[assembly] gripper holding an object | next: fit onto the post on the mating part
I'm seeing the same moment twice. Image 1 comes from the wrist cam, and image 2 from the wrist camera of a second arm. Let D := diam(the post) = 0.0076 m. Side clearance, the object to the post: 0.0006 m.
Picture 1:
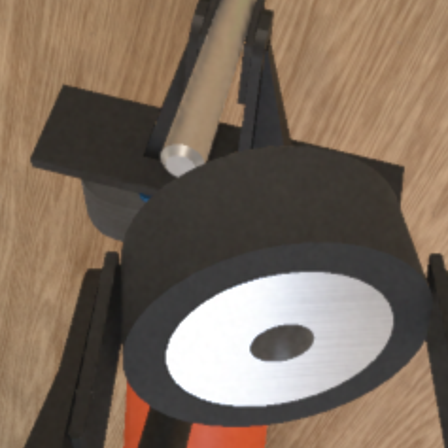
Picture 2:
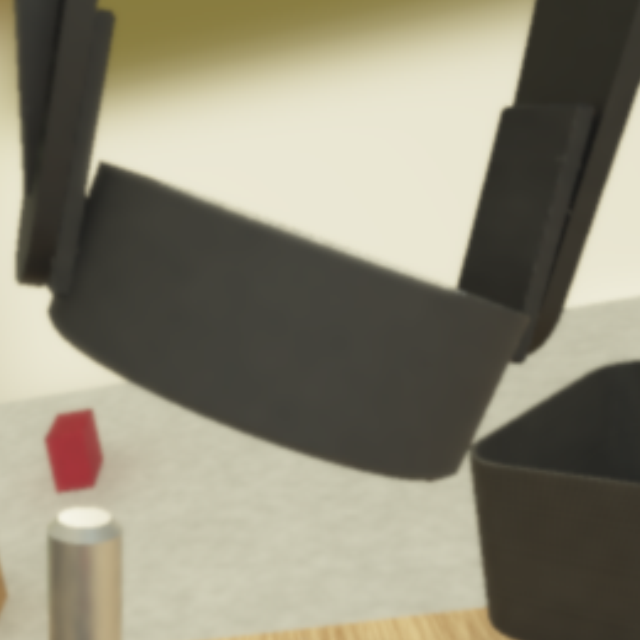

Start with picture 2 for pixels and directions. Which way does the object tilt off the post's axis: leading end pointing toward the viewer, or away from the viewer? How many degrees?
toward, 2°

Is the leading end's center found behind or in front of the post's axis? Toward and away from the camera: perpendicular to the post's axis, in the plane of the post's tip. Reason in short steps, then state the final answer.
Picture 2: leading end at [246, 389], post at [84, 517]
Picture 1: leading end at [263, 240], post at [180, 166]
Let g be the gap along the axis, d the offset away from picture 2's camera, and s the offset to the right in picture 2
s ≈ 15.6 mm
In picture 2 it looks 12.5 mm out along the axis: 0.93 g + 0.36 d - 0.03 s = 12.5
In picture 1 it looks 5.9 mm out along the axis: 0.77 g - 0.64 d - 0.04 s = 5.9
Solving: g = 12.2 mm, d = 4.5 mm
Answer: behind
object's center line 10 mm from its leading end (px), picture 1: [274, 302]
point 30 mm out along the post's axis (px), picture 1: [121, 336]
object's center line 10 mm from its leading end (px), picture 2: [285, 293]
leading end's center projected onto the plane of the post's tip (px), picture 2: [241, 505]
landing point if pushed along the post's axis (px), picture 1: [276, 177]

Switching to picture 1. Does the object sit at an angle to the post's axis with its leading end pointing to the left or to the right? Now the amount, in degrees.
left, 20°
